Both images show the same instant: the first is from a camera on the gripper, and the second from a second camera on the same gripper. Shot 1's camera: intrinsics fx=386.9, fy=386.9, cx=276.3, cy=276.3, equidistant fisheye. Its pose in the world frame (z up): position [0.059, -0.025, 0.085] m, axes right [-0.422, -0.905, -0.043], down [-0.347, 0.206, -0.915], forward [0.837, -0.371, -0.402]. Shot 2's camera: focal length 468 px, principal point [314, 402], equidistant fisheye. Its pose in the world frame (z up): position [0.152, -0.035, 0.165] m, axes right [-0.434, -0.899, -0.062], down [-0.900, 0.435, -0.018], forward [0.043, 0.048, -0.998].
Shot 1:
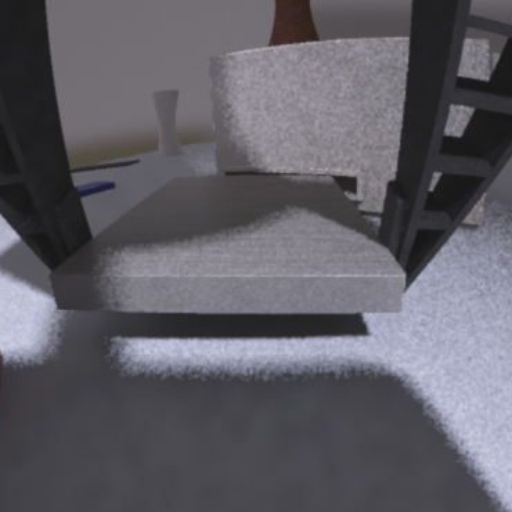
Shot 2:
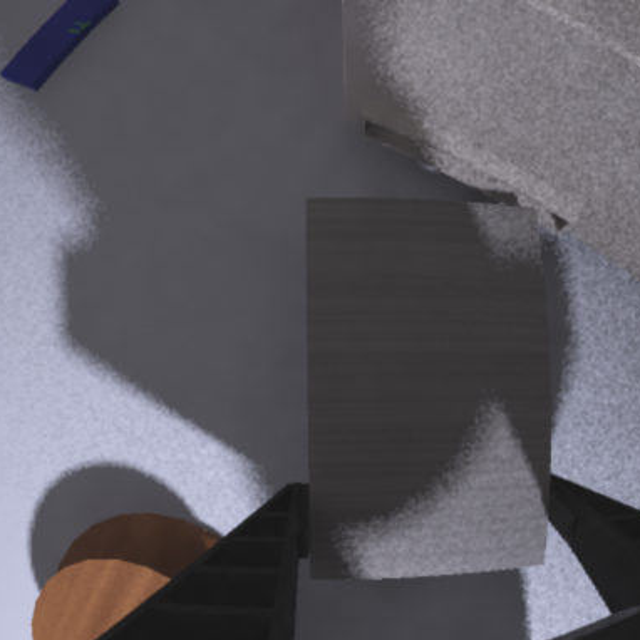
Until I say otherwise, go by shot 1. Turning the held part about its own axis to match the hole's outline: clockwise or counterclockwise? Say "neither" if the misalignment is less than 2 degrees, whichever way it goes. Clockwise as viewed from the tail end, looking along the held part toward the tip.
counterclockwise
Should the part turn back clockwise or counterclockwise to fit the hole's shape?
counterclockwise
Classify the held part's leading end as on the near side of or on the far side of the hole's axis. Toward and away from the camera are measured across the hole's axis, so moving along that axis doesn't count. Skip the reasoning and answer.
far side
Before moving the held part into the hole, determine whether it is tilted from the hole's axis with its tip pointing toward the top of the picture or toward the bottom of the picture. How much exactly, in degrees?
10 degrees up
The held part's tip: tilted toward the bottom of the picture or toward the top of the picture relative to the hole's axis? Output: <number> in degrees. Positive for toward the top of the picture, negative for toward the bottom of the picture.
+10
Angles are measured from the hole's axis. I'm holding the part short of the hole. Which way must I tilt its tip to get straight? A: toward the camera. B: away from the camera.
A
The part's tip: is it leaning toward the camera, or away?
away
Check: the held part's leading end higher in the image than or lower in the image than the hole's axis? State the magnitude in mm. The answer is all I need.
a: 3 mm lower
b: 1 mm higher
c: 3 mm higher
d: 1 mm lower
c
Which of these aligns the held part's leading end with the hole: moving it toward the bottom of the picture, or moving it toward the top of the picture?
down
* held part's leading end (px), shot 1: [251, 183]
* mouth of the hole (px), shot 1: [285, 181]
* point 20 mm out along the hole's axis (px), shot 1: [259, 191]
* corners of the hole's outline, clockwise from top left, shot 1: [224, 171], [357, 176], [357, 196], [225, 187]
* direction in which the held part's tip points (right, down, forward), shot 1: [0.00, -0.41, 0.91]
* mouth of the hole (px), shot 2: [466, 173]
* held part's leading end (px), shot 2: [423, 204]
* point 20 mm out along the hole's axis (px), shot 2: [436, 235]
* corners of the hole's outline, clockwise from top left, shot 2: [365, 120], [569, 222], [558, 232], [364, 134]
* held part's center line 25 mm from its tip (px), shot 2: [430, 304]
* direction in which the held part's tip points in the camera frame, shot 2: [-0.01, -1.00, 0.01]
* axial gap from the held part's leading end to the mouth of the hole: 15 mm
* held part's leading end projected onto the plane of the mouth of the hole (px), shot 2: [446, 159]
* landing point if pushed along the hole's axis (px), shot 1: [271, 177]
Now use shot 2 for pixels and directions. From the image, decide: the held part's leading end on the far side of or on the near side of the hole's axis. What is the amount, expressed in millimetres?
1 mm to the near side
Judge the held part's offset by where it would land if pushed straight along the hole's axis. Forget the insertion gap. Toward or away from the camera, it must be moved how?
Away from the camera
